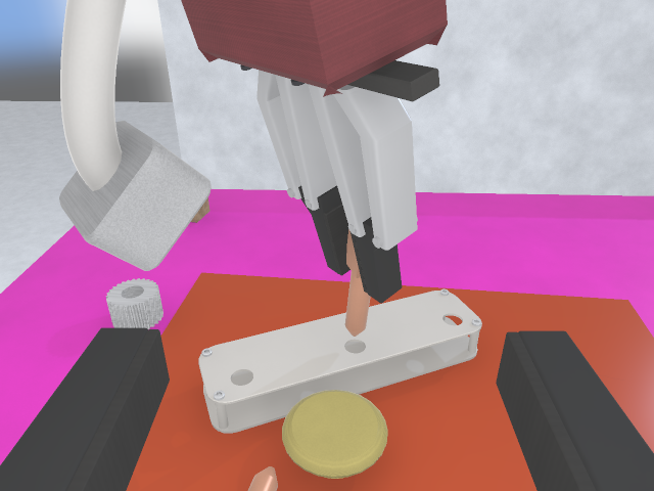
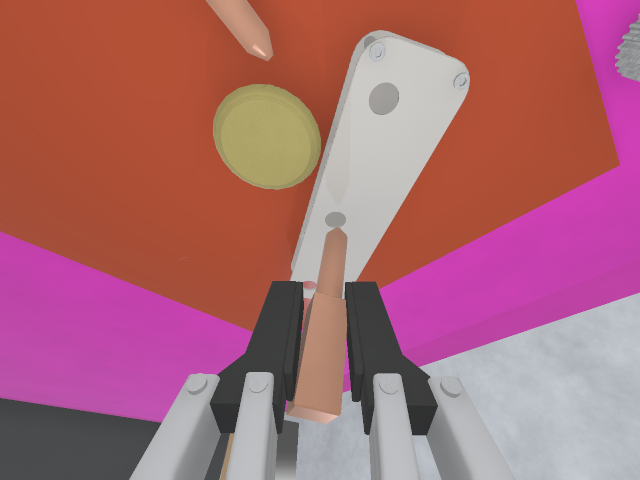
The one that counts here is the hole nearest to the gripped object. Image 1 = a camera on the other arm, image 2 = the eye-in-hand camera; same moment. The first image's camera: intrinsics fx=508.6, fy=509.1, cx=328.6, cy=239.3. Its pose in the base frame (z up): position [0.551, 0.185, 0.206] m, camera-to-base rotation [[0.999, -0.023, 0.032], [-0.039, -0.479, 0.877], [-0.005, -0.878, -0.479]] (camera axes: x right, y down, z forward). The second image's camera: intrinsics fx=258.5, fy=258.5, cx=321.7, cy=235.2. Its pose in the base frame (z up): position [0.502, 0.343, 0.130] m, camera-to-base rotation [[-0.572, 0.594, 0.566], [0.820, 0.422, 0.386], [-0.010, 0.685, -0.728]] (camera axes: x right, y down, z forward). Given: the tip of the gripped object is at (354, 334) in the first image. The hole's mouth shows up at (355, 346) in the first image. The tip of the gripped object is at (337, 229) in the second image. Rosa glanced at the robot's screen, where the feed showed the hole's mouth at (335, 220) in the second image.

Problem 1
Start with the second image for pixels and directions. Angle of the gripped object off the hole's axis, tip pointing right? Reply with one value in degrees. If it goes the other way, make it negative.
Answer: 7
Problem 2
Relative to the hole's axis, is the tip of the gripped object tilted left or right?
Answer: Right
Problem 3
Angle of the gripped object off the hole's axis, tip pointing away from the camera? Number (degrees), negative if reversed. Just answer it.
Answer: 1
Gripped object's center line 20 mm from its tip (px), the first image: (358, 306)
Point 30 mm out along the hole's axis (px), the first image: (356, 301)
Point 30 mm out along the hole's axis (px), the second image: (337, 261)
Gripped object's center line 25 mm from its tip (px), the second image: (332, 265)
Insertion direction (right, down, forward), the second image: [0.01, -0.69, 0.73]
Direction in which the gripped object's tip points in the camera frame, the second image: [0.14, -0.68, 0.72]
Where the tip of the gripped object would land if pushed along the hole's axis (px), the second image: (337, 220)
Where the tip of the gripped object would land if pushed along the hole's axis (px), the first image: (354, 345)
